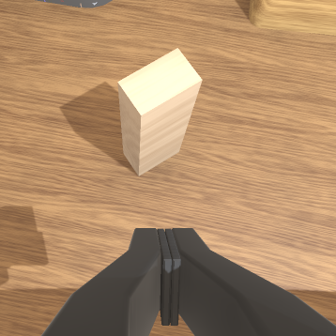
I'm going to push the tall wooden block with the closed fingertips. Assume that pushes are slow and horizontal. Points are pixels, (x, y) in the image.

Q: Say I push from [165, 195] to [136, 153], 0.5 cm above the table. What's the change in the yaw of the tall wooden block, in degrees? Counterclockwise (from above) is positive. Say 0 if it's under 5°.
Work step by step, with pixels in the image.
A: In the image, it goes mostly up.
The center of mass is at [154, 124]. Projected to the push's height, it's at [151, 150].
The push's line passes left of the center of mass.
Pushing up, left of the center of mass, turns it clockwise.
Answer: -50
